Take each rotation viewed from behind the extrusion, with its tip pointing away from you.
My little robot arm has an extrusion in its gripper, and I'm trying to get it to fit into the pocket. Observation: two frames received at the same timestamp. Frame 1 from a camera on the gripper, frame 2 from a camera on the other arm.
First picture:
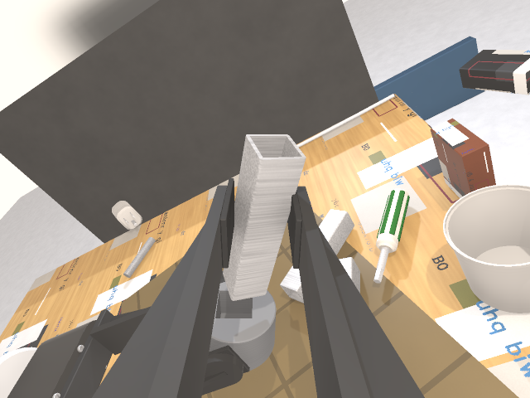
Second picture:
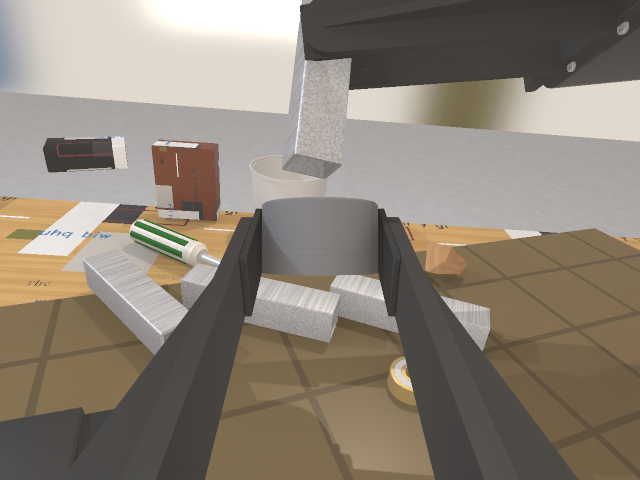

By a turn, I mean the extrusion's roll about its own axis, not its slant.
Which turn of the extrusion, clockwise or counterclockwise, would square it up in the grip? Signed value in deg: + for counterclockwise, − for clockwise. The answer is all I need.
-20
